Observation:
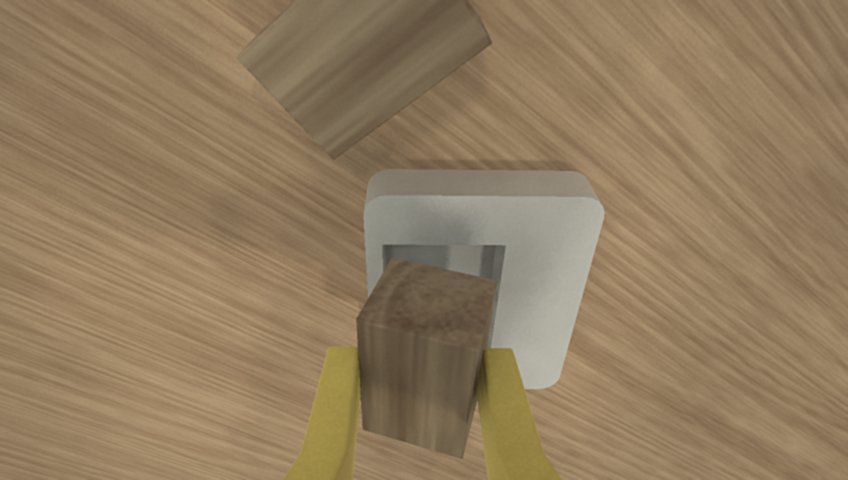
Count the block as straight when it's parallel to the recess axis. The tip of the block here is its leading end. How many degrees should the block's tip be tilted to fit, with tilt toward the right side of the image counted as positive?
-18°

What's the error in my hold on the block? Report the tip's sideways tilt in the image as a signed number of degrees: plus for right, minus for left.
18°

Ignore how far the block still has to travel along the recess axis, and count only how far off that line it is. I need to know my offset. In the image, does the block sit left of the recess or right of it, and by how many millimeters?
Left of it, 1 mm

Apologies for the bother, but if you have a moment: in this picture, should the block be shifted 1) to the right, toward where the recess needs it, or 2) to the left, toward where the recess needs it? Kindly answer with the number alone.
1

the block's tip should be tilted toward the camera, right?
yes

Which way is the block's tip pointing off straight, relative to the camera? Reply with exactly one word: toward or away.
away

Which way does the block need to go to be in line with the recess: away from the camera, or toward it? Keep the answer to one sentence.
It needs to go away from the camera.
